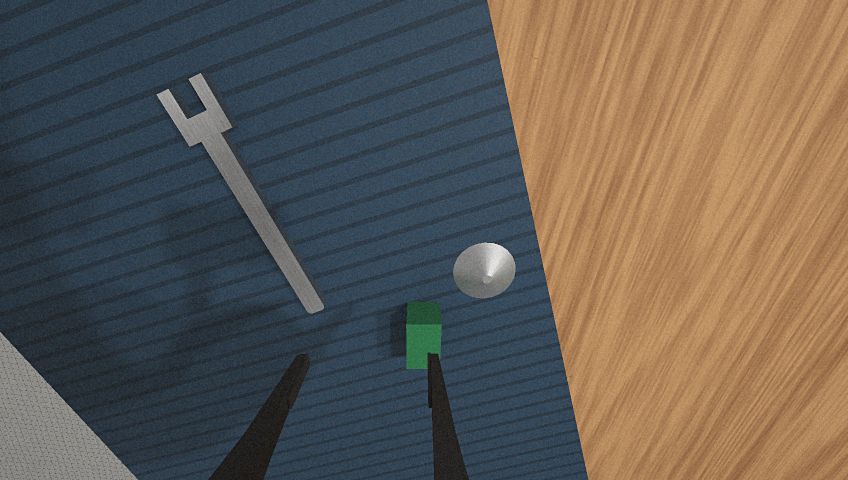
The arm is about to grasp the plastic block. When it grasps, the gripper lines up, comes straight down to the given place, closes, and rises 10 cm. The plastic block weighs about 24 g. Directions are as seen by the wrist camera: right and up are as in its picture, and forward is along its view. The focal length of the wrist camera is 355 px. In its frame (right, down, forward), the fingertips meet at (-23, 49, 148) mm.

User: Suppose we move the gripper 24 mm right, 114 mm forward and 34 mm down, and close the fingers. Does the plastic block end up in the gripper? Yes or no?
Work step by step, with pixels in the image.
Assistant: Open fingertips: (391, 353) and (457, 352)
Their height above the table: 22 mm
Way in: clear.
The fingers overlap it by 7 mm from their tips.
Width at the pads: 23 mm
Once gripped, the pads press on it head-on.
Weight: about 24 g
Center of mass: (423, 334), 10 mm horizontally from the middle of where it's gripped
The pads can hold that.
Answer: Yes
